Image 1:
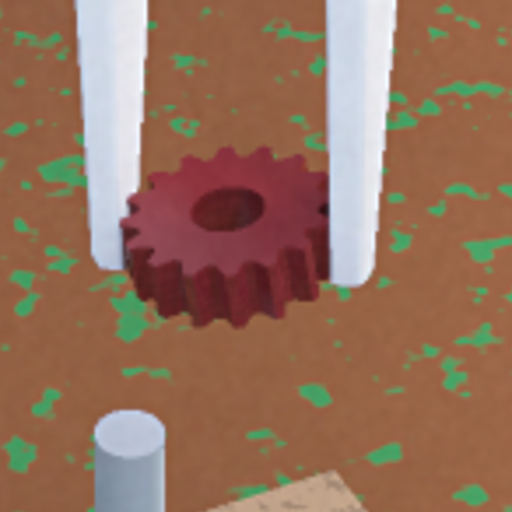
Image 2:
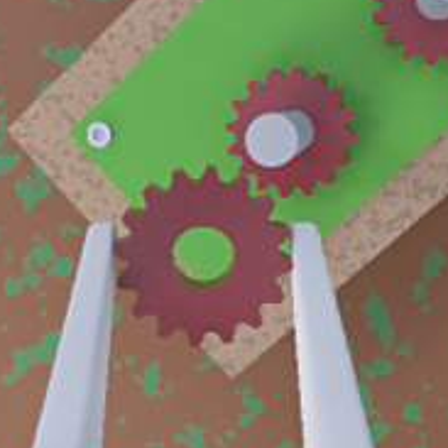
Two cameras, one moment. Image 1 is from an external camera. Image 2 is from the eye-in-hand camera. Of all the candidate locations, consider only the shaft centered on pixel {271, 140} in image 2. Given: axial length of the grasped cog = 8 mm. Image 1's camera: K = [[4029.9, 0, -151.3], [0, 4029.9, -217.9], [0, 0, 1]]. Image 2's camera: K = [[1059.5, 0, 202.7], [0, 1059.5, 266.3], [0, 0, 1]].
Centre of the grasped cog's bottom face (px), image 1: (237, 262)
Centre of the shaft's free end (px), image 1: (129, 433)
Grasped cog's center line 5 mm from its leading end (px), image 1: (231, 230)
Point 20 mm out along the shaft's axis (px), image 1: (129, 311)
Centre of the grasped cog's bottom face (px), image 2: (203, 250)
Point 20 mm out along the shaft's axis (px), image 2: (258, 145)
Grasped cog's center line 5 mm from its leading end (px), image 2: (203, 255)
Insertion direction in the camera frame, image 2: [0.16, -0.16, 0.97]
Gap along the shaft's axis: 16.9 mm
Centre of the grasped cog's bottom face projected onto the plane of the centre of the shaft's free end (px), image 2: (218, 237)
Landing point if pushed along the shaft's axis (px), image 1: (235, 364)
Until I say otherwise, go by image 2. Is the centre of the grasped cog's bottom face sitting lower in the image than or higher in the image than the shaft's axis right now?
Lower
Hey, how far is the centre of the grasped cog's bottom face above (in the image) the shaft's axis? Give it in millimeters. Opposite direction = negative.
-16.9
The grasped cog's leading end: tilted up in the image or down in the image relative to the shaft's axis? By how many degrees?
0 degrees
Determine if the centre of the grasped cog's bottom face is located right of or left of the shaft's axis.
Left
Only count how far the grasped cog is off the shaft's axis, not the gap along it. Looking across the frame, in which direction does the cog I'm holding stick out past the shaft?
To the left.
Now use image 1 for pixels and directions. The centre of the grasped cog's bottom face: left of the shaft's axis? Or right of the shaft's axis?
Right
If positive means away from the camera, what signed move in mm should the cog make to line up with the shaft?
-13.8 mm
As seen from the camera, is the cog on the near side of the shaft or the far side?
far
